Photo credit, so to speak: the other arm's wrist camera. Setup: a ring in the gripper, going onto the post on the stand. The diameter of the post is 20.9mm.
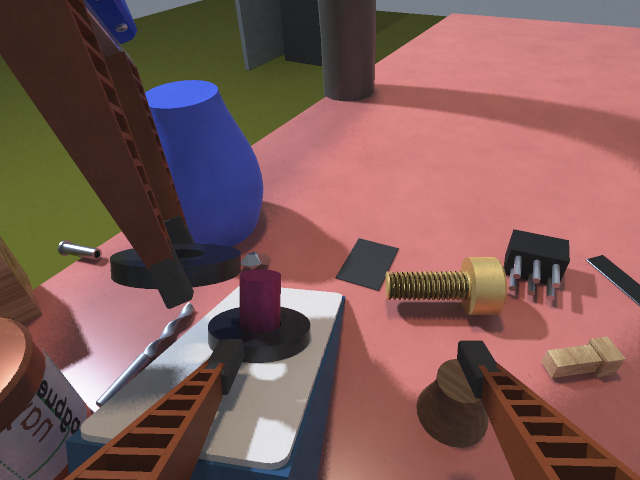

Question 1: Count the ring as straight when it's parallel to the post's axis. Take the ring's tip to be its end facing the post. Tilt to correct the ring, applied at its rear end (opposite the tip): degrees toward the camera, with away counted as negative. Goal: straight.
3°

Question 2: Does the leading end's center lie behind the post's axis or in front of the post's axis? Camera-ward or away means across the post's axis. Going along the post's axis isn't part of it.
In front

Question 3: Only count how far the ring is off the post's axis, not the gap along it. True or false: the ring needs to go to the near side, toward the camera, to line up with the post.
False

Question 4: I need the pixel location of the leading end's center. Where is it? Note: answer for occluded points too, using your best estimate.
(179, 272)

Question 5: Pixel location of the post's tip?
(260, 275)

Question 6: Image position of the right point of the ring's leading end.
(240, 270)

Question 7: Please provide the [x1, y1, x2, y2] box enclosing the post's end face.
[239, 269, 280, 281]

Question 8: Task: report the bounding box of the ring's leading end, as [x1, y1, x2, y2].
[111, 260, 240, 289]

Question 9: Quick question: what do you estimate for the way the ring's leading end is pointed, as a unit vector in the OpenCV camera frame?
[-0.02, 0.99, 0.16]

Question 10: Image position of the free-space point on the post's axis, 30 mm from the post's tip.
(260, 216)

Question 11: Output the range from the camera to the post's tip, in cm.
21.3 cm

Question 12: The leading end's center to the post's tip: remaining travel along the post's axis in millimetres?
8.9 mm

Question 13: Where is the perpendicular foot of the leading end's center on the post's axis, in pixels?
(260, 257)

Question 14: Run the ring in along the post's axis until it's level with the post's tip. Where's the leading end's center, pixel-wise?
(179, 292)

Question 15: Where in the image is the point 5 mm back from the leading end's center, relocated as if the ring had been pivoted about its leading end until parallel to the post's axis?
(178, 261)
